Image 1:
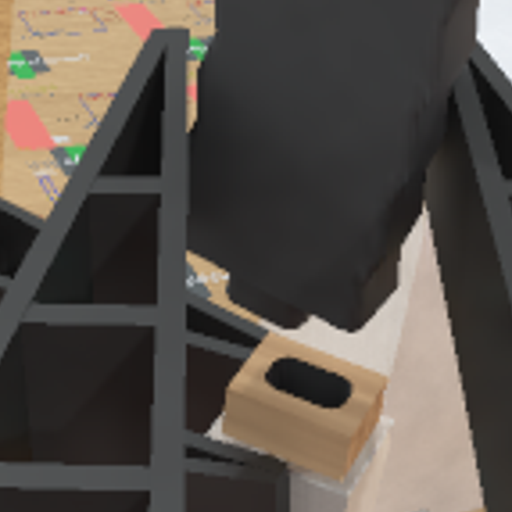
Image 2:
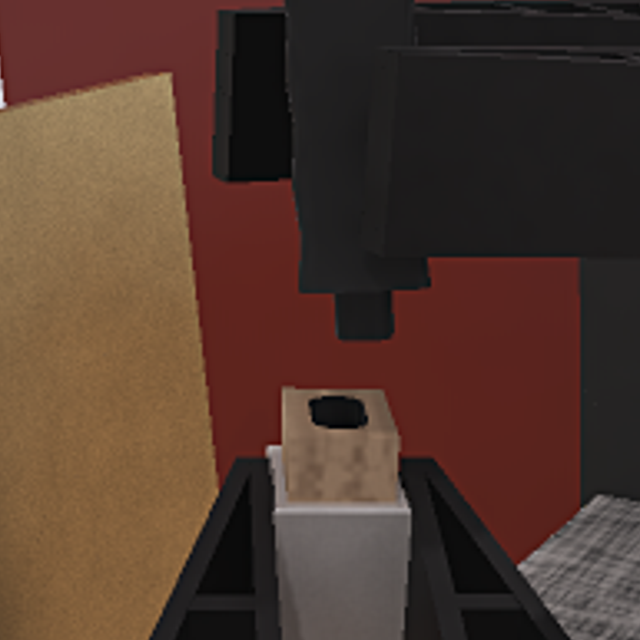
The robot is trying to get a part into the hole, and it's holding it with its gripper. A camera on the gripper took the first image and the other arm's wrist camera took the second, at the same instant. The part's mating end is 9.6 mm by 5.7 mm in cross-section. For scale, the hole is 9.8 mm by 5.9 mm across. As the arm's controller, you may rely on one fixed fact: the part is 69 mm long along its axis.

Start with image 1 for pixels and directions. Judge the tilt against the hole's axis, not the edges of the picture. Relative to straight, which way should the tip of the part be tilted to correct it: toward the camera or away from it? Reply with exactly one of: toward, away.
away

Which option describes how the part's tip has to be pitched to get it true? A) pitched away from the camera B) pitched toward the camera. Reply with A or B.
A

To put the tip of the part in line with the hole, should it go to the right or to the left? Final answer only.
Right

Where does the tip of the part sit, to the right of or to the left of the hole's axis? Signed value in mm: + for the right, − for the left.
-6

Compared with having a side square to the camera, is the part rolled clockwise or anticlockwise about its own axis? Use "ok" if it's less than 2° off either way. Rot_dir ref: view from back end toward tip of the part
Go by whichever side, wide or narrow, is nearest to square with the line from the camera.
Clockwise

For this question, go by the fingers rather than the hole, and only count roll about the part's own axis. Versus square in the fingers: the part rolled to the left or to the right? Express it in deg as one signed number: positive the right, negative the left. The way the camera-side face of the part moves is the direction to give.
-31

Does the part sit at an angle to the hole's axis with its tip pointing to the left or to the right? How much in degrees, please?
Left, 6°

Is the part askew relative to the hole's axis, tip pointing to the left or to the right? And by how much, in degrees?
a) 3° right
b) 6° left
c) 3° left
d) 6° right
b

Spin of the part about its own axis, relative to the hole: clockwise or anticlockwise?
Clockwise

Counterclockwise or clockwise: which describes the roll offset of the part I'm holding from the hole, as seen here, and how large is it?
Clockwise, 4°.

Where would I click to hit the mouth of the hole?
x=309, y=382

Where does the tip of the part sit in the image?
x=268, y=303

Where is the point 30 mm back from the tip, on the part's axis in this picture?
x=332, y=64

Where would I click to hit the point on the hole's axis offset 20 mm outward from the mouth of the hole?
x=332, y=242

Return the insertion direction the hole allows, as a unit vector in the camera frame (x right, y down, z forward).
[-0.07, 0.85, 0.52]

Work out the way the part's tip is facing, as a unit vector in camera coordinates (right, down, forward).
[-0.17, 0.85, 0.50]

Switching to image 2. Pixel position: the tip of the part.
x=364, y=331

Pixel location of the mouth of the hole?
x=338, y=411

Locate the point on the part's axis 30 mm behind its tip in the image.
x=348, y=28

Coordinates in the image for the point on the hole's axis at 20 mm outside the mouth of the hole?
x=343, y=226

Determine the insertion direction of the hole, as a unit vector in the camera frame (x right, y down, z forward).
[0.00, 0.91, 0.41]

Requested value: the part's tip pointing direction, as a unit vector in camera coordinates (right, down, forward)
[0.07, 0.94, 0.33]

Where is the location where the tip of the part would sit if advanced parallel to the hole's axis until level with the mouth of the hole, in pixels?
x=360, y=430

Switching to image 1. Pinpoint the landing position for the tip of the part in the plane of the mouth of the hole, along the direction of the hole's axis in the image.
x=258, y=374

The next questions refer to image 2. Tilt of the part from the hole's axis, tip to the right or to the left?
Right

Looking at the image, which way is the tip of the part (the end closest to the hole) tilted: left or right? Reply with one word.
right
